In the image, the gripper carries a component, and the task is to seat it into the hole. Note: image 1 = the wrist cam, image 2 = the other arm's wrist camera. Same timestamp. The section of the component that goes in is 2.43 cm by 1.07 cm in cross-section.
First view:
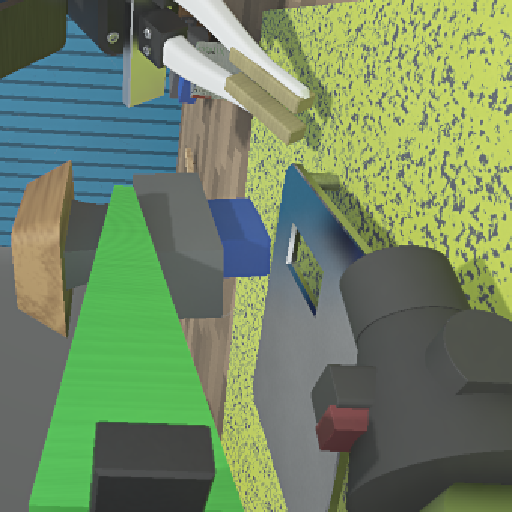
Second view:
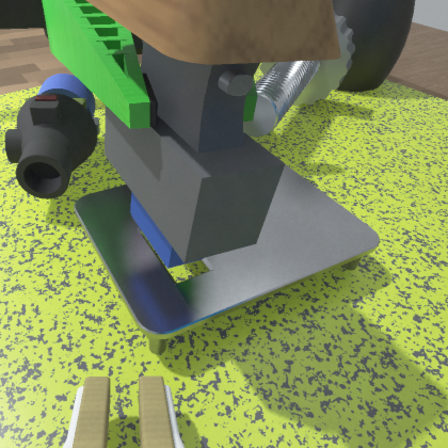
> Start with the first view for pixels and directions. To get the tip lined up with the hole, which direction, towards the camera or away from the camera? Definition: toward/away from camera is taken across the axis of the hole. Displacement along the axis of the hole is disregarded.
towards
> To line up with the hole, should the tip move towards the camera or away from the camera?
towards
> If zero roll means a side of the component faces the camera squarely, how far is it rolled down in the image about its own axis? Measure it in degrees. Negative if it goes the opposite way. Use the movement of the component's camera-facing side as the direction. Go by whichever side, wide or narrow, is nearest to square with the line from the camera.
29
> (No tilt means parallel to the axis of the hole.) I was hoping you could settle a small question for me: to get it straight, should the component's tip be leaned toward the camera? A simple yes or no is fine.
No
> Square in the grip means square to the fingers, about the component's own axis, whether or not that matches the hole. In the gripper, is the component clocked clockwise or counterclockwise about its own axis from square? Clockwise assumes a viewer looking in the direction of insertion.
counterclockwise
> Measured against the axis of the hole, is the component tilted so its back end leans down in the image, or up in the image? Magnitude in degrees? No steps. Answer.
down, 5°
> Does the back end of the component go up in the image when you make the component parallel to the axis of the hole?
yes
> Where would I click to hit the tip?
[259, 234]
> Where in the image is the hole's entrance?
[303, 267]
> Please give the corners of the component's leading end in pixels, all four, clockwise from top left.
[251, 199], [270, 238], [269, 273], [250, 231]
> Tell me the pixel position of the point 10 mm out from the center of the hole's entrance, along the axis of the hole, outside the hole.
[266, 265]
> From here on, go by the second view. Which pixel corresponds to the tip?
[165, 236]
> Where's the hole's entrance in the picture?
[173, 247]
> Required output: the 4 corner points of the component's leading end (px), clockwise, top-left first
[131, 216], [162, 209], [201, 259], [167, 268]
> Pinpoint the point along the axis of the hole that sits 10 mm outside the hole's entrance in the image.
[175, 222]
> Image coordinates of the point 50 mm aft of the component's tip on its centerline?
[195, 33]
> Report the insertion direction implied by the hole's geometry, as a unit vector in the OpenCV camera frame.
[-0.02, 0.71, 0.70]
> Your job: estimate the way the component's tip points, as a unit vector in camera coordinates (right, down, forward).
[-0.10, 0.73, 0.67]
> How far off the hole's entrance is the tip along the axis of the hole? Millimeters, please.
11 mm
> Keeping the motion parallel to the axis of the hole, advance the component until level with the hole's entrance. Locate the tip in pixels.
[164, 265]
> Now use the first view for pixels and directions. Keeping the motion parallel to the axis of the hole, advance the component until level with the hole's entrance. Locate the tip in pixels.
[300, 236]
